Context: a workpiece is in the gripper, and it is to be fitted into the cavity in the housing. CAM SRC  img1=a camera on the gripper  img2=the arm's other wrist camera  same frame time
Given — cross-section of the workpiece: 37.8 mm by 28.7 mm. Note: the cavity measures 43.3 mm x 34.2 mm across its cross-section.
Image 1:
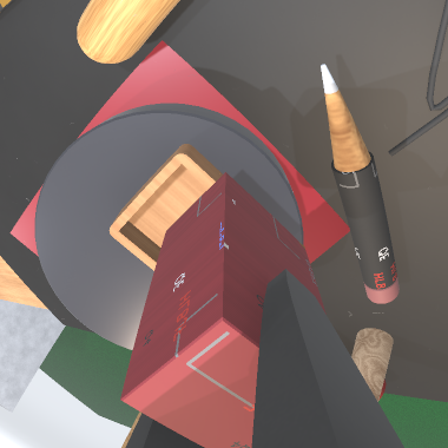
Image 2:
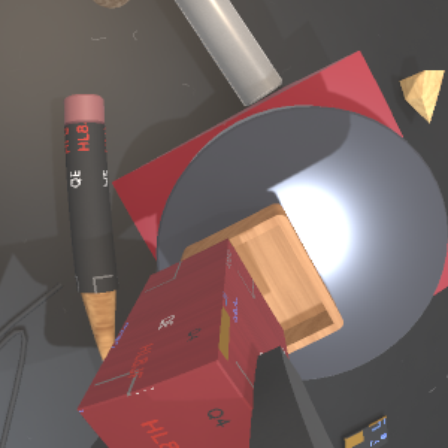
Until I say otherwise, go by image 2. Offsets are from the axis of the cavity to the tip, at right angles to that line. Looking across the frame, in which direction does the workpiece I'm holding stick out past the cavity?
To the left.
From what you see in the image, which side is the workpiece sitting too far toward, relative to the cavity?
The left
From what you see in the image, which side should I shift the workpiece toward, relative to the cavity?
The right
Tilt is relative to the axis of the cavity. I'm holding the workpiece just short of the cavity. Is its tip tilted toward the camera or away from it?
Away from the camera.
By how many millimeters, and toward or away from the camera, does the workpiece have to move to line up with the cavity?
1.5 mm away from the camera.
